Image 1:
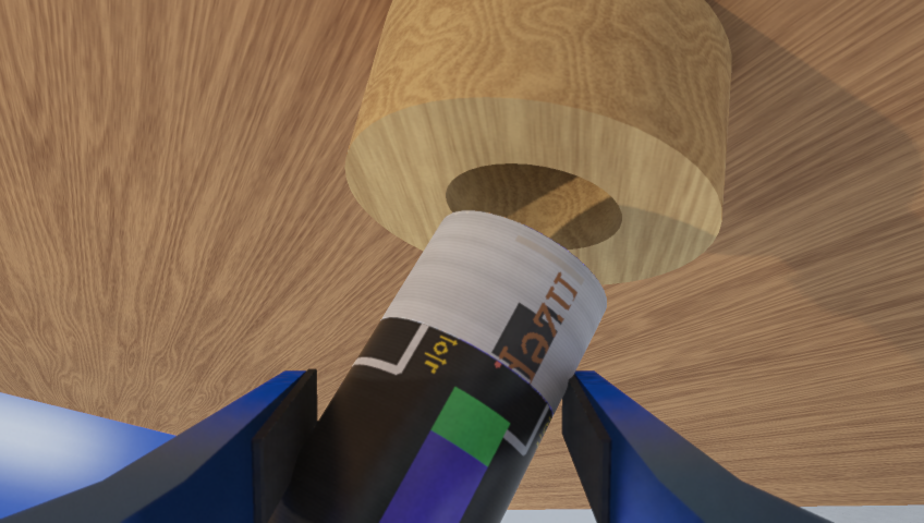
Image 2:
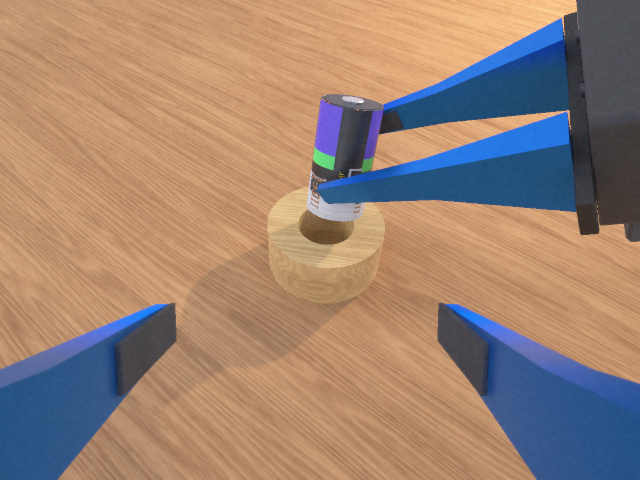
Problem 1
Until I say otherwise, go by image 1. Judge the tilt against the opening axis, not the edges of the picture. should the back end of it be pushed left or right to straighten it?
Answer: right
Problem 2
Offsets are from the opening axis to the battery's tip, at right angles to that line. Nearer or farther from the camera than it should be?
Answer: nearer
